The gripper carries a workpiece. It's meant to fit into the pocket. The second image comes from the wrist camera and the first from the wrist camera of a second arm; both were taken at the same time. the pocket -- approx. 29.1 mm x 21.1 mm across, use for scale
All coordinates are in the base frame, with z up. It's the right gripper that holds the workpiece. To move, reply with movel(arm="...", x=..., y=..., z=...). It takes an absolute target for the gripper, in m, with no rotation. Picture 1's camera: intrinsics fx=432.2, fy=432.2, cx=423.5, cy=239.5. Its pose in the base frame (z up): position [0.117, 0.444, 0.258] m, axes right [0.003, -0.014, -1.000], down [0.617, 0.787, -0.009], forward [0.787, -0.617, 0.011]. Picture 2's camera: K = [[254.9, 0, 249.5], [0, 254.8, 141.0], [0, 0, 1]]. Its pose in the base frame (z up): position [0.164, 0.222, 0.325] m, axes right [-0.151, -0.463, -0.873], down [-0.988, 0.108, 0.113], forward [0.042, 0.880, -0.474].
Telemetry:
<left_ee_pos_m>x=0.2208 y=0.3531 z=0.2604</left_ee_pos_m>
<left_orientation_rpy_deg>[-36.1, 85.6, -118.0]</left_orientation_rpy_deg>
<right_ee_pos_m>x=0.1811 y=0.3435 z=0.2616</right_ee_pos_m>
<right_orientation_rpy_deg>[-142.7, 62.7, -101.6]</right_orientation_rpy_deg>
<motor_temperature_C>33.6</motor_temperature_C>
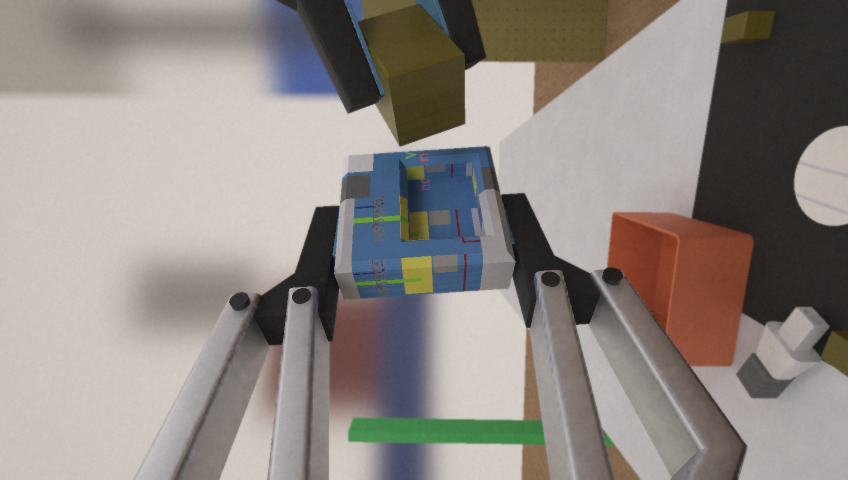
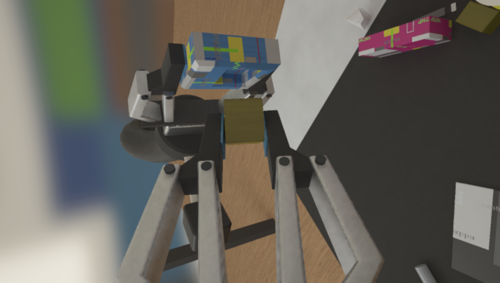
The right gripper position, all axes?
x=0.1811 y=0.3435 z=0.2616

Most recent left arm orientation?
[-36.1, 85.6, -118.0]
